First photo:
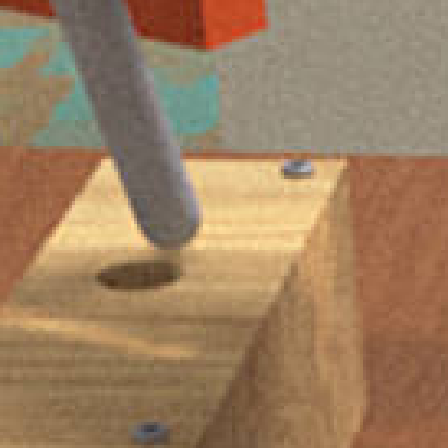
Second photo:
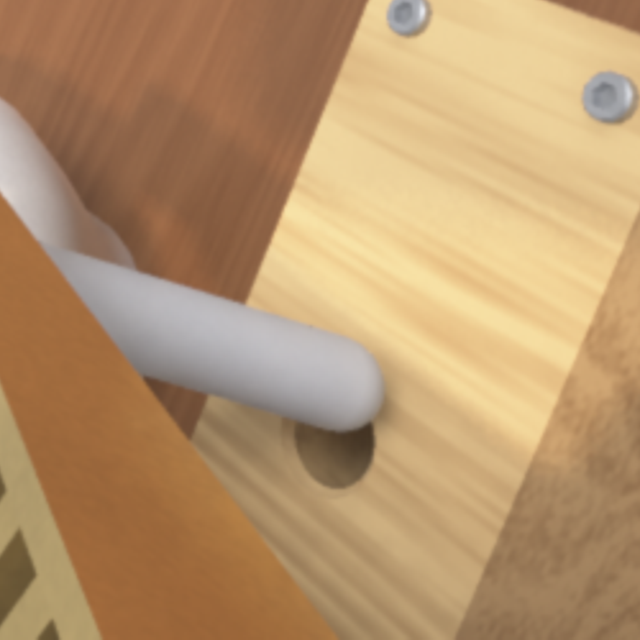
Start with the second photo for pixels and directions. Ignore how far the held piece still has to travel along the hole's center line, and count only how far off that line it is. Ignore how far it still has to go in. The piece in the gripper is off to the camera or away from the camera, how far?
To the camera, 6.3 mm.
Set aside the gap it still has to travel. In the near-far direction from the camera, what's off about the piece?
It's too near the camera.
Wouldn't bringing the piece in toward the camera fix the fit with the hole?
No
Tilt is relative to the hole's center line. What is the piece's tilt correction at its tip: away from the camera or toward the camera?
The tip needs 13.7° away from the camera.
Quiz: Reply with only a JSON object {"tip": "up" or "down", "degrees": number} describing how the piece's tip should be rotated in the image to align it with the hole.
{"tip": "up", "degrees": 6.6}
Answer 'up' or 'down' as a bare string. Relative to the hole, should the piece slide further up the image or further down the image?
down
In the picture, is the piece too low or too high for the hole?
It's too high in the picture.
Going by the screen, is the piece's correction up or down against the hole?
The correction is down on the screen.
